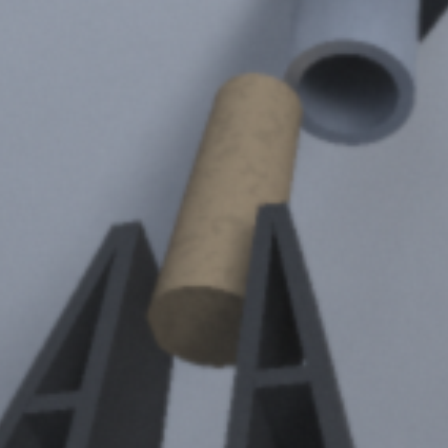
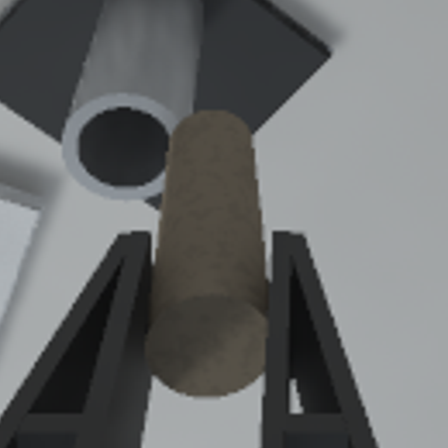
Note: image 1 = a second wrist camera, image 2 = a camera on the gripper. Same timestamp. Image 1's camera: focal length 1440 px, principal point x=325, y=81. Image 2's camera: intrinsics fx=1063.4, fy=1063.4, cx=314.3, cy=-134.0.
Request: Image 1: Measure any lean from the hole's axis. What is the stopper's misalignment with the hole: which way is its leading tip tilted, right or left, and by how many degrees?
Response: Right, 2 degrees
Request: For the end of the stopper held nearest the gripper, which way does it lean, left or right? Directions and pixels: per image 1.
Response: left
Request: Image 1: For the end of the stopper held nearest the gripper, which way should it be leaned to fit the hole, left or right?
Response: right
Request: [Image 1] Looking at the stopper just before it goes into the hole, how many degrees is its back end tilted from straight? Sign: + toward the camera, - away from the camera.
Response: -2°
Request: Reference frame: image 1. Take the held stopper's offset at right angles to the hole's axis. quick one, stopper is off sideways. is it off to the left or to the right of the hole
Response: to the left
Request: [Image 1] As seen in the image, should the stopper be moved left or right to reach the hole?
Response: Right
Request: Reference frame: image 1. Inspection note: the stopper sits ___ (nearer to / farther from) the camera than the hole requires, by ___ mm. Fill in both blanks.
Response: Farther from, 4.1 mm
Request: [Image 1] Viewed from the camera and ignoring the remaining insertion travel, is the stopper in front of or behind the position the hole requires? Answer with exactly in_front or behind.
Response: behind
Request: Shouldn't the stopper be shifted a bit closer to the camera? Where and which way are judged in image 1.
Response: Yes
